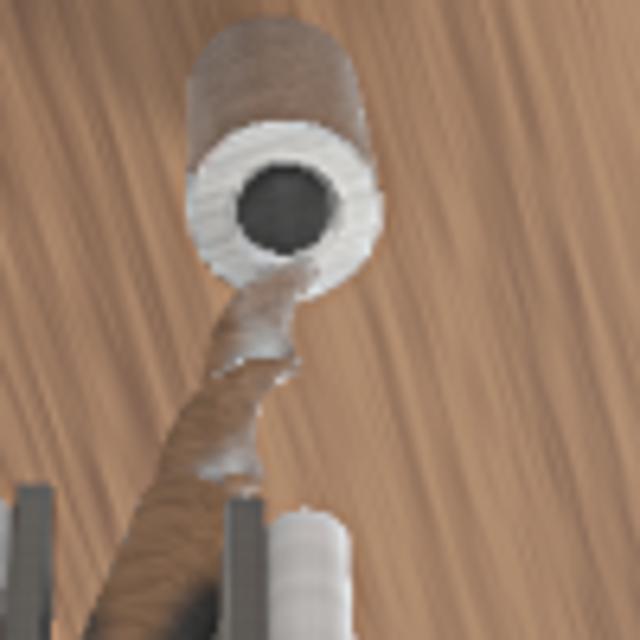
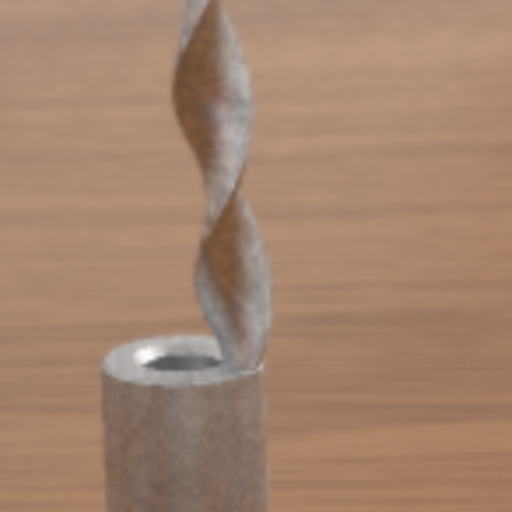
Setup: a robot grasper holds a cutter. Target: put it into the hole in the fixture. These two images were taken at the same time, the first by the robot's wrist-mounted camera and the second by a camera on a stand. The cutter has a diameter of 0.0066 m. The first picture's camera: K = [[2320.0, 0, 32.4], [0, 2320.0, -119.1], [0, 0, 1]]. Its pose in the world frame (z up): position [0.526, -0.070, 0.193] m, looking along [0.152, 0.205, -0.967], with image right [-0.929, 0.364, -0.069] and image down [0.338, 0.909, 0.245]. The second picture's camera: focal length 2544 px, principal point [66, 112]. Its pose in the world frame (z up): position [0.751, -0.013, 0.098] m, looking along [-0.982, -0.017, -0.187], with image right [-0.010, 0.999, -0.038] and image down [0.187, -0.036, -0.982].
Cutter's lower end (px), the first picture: [281, 286]
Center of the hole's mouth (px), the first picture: [284, 214]
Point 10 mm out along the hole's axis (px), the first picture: [289, 271]
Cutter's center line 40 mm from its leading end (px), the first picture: [177, 560]
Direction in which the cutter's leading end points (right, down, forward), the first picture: [0.24, -0.22, 0.94]
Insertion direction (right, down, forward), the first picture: [0.07, -0.25, 0.97]
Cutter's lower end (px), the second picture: [241, 355]
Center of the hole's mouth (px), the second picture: [182, 357]
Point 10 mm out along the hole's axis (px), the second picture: [178, 242]
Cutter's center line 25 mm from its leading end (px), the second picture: [209, 74]
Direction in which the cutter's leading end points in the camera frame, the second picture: [0.12, 0.93, 0.34]
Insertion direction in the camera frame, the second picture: [0.04, 0.98, 0.19]
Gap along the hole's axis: 0.6 mm
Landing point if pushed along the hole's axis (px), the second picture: [241, 362]
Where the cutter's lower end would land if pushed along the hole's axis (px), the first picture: [280, 282]

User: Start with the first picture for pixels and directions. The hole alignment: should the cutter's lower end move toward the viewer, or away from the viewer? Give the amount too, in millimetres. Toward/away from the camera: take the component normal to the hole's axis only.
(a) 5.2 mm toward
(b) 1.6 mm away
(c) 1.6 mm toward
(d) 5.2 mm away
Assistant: a

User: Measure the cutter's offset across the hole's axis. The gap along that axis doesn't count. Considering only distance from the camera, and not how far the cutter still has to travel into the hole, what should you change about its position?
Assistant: Move it closer to the camera

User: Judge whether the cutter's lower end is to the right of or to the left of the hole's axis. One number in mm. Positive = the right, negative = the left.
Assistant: -0.7

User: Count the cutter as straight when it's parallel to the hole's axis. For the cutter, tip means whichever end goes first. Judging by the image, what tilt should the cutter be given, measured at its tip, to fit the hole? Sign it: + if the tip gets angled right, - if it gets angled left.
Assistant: -10°

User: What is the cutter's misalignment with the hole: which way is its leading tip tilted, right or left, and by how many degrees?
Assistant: Right, 10 degrees

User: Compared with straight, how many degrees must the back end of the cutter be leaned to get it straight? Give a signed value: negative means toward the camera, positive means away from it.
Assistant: +2°

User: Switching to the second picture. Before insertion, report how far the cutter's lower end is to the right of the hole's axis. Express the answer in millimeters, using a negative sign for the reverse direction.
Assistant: 5.0

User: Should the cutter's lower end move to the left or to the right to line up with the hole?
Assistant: Left
